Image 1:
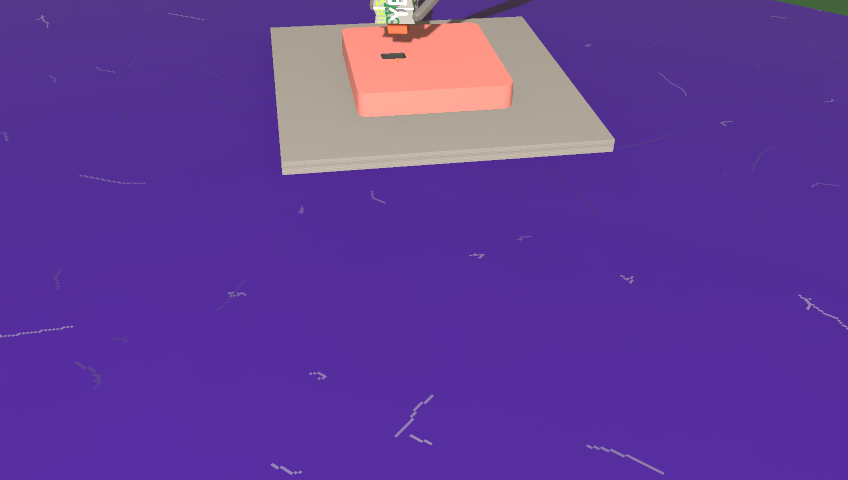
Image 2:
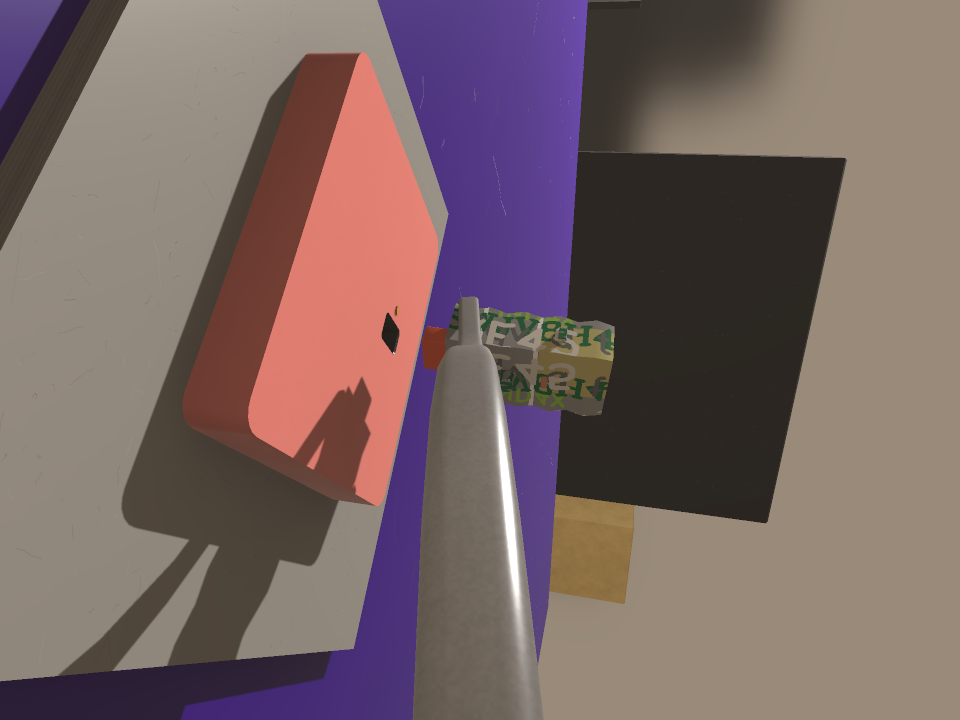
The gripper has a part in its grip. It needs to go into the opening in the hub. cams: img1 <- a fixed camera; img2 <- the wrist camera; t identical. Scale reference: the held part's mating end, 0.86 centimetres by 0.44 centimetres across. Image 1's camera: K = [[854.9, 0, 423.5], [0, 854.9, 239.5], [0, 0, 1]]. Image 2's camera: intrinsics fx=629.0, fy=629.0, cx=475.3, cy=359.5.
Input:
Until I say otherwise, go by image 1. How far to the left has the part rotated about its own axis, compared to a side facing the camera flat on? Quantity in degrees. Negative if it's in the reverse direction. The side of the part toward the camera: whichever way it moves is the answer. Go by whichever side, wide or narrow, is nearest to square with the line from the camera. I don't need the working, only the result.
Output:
16

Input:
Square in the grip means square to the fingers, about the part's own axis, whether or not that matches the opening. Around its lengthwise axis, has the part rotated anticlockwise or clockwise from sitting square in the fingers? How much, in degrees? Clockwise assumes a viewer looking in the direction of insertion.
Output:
17° anticlockwise

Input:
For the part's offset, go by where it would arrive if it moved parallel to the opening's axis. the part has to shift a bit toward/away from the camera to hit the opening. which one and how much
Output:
toward, 4.0 mm

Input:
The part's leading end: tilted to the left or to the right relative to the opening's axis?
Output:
Right

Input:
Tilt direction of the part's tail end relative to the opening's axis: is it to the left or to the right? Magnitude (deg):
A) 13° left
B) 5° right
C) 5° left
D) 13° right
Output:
C

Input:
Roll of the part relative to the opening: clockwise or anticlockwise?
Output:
Clockwise

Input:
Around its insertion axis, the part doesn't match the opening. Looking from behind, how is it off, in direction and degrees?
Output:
Clockwise by 22°

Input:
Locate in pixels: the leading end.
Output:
(398, 31)

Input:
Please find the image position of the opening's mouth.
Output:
(393, 55)

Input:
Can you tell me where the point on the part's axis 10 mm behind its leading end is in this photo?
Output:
(396, 9)

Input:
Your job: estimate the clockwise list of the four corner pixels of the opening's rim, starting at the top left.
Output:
(381, 53), (403, 52), (405, 57), (383, 59)

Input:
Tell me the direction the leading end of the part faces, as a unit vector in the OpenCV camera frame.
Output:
[0.07, 0.81, 0.58]

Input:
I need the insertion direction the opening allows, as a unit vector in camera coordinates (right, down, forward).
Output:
[-0.02, 0.82, 0.57]

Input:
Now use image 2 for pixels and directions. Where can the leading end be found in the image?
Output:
(425, 347)

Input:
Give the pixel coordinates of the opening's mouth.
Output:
(390, 334)

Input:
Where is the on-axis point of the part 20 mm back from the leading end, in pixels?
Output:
(519, 359)

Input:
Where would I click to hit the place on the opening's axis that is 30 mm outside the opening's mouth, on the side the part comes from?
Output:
(525, 346)

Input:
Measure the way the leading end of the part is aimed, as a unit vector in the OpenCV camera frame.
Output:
[-0.98, -0.13, 0.13]

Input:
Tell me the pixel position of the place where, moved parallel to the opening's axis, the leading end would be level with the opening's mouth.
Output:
(383, 343)

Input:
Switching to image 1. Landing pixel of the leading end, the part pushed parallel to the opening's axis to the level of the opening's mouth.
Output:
(398, 52)

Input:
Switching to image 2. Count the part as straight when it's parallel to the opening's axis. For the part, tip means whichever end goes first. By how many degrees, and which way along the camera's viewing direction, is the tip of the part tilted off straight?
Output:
5° toward the camera

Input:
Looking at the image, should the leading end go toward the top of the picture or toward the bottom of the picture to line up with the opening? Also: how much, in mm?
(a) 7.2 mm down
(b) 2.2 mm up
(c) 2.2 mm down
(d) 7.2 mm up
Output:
b

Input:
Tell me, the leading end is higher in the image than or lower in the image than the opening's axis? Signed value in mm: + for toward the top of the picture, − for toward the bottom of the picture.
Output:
-2.2
